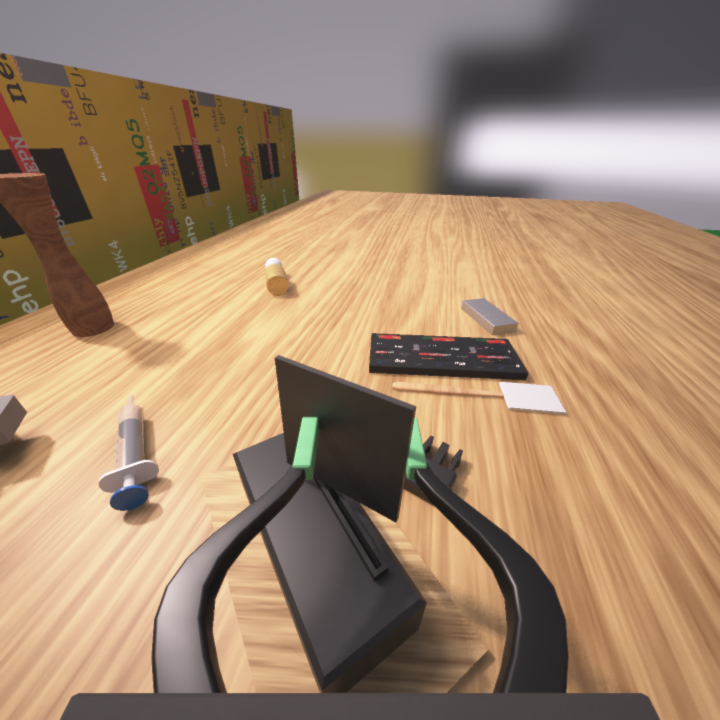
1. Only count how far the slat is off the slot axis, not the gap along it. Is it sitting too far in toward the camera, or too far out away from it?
Too far out away from it
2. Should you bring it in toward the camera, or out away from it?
In toward the camera
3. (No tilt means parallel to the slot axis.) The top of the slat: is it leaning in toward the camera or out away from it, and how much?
Out away from the camera, 3 degrees
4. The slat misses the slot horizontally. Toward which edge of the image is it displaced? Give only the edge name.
left
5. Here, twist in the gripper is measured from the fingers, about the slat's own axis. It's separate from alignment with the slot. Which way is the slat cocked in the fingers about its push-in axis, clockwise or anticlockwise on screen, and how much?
clockwise, 31°
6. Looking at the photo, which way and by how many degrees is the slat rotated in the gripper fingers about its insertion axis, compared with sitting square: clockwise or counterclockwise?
clockwise, 31°
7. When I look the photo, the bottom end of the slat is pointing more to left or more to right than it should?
left
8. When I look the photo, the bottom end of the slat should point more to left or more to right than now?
right
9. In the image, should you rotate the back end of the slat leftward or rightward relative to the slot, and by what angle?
Leftward, 2°
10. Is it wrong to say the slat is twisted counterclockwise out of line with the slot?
No
